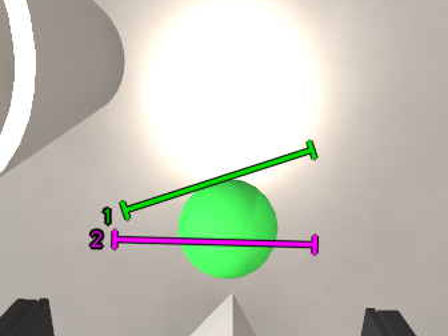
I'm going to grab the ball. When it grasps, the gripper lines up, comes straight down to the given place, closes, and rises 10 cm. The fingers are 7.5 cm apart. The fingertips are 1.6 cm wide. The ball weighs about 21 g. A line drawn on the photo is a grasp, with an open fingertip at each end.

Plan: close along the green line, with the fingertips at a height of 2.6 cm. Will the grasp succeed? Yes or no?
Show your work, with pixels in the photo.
Open fingertips: (125, 210) and (311, 149)
Way in: clear.
The fingers overlap it by 0.9 cm from their tips.
They only catch its edge, so the first finger pushes it aside.
Answer: No
